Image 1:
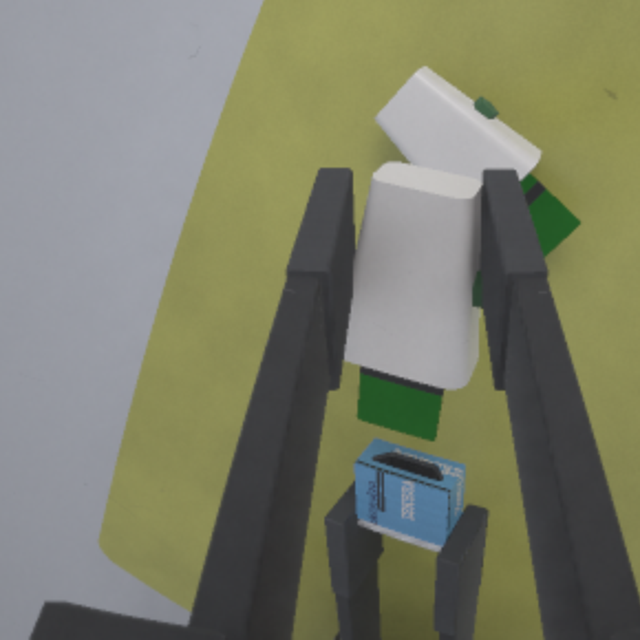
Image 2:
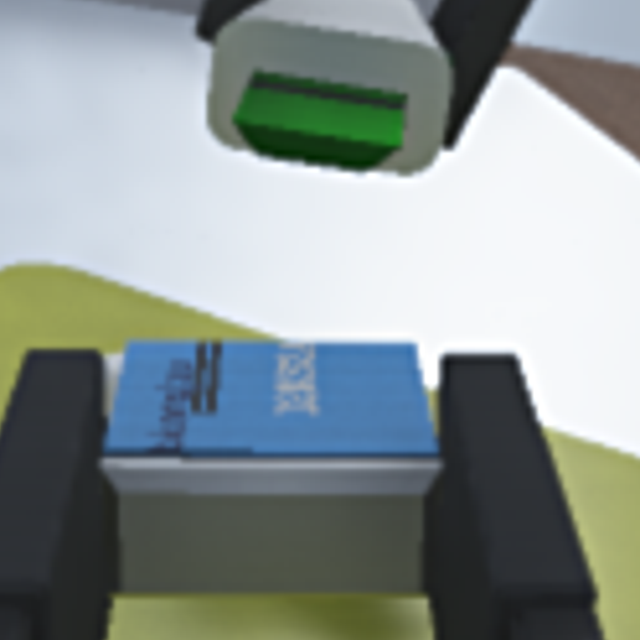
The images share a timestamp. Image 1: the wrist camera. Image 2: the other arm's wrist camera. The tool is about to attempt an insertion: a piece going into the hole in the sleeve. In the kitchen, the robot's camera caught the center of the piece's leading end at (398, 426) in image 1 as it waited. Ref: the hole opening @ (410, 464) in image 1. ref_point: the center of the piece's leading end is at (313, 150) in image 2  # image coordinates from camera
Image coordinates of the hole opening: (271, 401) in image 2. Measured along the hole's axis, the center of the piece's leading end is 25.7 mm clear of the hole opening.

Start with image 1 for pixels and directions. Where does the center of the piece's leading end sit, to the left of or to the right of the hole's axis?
Left

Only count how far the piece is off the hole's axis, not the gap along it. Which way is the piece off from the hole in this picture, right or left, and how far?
Left, 2.8 mm

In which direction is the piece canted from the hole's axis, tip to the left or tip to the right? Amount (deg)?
5 degrees left

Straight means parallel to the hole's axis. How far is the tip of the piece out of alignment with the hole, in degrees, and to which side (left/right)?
5 degrees, left

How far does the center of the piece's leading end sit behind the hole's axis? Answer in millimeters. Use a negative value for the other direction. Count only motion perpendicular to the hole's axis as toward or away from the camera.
-15.6

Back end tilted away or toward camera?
toward

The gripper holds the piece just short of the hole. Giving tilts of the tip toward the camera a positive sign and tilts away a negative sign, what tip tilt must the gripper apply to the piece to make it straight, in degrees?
+3°

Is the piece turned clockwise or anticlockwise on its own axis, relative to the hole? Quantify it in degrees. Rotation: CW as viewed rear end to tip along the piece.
7 degrees anticlockwise

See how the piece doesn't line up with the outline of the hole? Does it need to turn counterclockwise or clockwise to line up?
clockwise
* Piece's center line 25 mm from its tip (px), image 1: (409, 331)
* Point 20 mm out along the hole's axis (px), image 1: (410, 403)
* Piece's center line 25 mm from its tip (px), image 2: (331, 85)
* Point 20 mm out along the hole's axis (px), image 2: (271, 314)
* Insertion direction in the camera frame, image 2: [0.02, 0.32, -0.95]
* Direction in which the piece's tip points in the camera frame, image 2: [-0.08, 0.33, -0.94]
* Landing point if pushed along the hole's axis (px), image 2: (320, 236)
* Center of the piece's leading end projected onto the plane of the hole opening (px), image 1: (398, 508)
